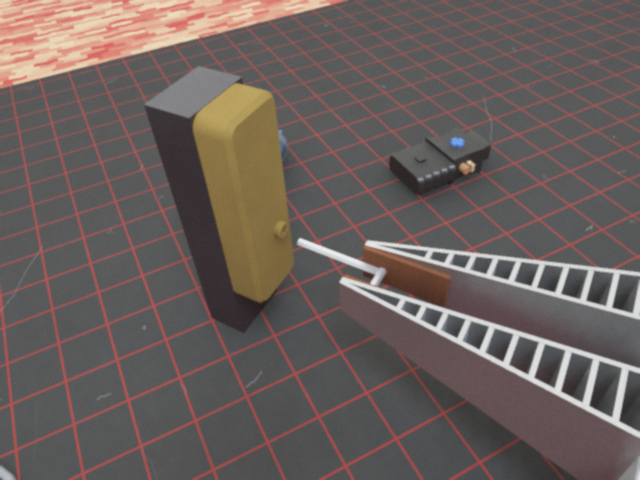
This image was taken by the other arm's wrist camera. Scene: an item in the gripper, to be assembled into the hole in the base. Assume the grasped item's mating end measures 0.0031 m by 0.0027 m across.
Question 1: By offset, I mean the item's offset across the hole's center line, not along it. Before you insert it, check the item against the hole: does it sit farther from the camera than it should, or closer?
Farther
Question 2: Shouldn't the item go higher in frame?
Yes
